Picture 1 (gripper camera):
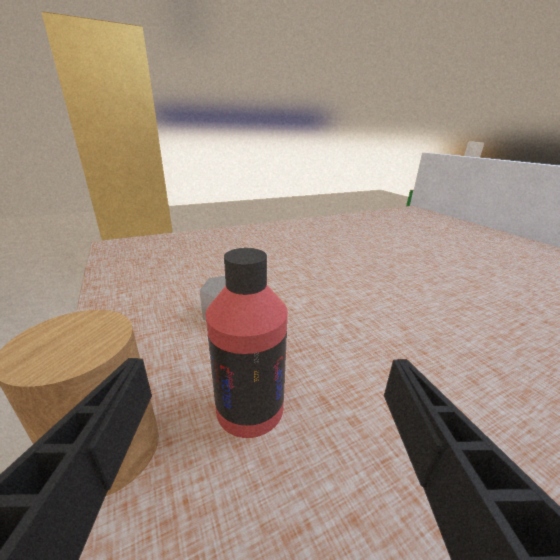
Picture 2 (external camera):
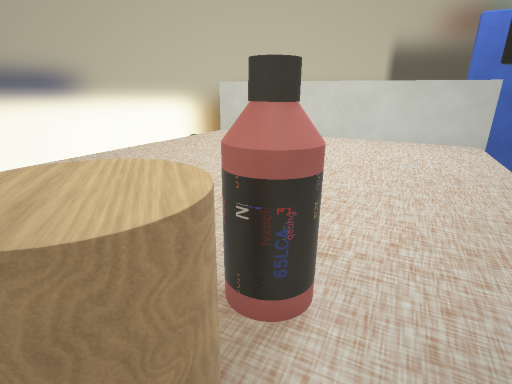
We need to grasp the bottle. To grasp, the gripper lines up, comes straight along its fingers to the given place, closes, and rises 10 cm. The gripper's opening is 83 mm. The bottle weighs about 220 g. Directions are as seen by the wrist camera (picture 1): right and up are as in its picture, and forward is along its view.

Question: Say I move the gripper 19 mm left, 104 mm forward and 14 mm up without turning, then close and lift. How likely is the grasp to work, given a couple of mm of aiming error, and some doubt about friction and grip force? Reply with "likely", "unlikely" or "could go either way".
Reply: likely
